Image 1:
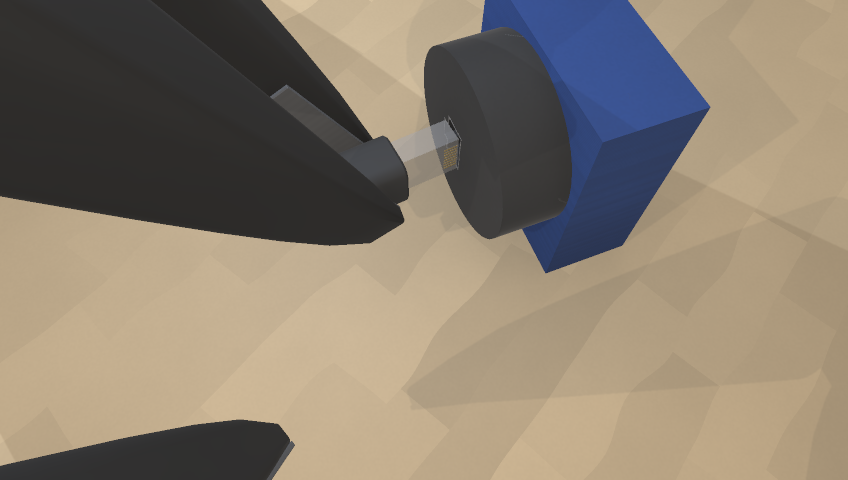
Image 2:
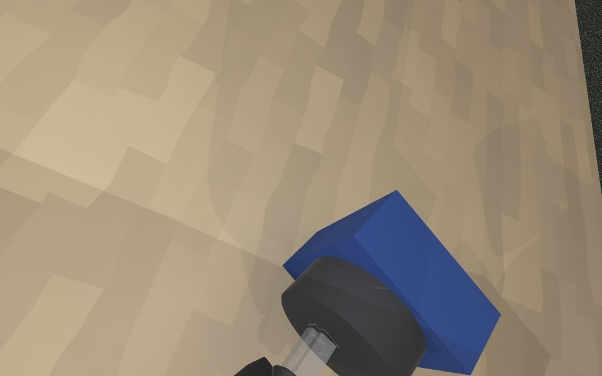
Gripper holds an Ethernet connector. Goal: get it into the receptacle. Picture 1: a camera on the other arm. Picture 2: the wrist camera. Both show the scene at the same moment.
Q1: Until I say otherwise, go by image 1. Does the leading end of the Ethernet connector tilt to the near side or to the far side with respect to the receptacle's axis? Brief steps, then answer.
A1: If it were straight, the Ethernet connector would be seen about 75° from end-on
It's seen about 71° from end-on
Its tail end leans 75 - 71 = 4° to the near side, so its leading end points to the far side
Answer: far side
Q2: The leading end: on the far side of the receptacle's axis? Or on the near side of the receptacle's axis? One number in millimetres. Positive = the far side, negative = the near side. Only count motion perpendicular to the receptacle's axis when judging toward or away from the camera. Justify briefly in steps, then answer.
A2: Image 1: leading end at (451, 144), receptacle at (453, 143)
Image 2: leading end at (321, 338), receptacle at (322, 337)
Let g be the gap along the axis, d the offset away from image 1's camera, and s the offset downward in image 1
s ≈ 0.0 mm
In image 1 it looks 0.5 mm out along the axis: 0.96 g + 0.27 d = 0.5
In image 2 it looks 0.0 mm across the axis (right is positive): -0.81 d + 0.59 s = 0.0
Solving: g = 0.5 mm, d = 0.0 mm
Answer: 0.0
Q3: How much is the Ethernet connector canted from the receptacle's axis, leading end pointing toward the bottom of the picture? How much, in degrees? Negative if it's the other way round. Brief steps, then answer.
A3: Leading end at (451, 144)
20 mm back along its center line: (378, 175)
If it were straight, that would be at (374, 168)
The difference has a component of 7.6 px toward the bottom of the picture
At about 4.21 px/mm, that's 7.6 / 4.21 = 1.8 mm
Its tail end leans asin(1.8 / 20) = 5° that way, so its leading end points toward the top of the picture
Answer: -5
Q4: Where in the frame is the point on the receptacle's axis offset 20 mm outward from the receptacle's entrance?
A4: (376, 167)
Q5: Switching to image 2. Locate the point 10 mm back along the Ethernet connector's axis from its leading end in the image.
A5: (304, 365)
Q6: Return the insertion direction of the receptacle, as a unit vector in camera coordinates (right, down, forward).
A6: [0.66, -0.55, 0.51]
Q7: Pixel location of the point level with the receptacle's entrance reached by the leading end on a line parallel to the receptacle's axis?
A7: (322, 337)
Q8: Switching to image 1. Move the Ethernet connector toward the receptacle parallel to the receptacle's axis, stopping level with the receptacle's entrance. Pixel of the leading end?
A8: (453, 143)
